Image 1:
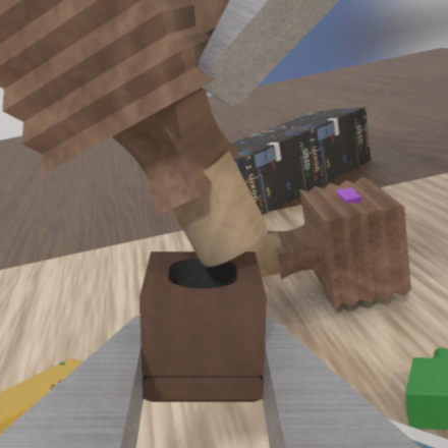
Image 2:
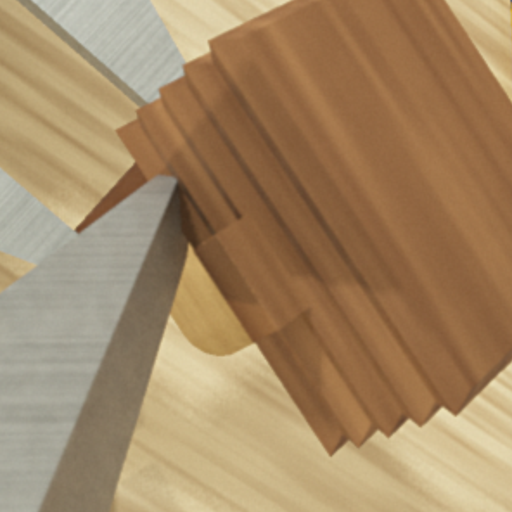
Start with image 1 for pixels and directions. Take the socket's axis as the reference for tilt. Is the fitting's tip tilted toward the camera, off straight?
Yes.

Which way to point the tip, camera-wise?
Away from the camera.

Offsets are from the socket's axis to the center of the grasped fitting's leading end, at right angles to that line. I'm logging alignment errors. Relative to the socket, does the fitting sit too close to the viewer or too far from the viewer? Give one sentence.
It sits too far from the viewer.

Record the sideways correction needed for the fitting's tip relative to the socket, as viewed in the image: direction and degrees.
Left, 28°

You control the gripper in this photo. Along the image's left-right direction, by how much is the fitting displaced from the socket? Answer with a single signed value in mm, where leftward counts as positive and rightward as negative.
-7.1 mm

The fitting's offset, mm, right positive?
7.1 mm

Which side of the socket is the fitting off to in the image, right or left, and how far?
Right, 7.1 mm
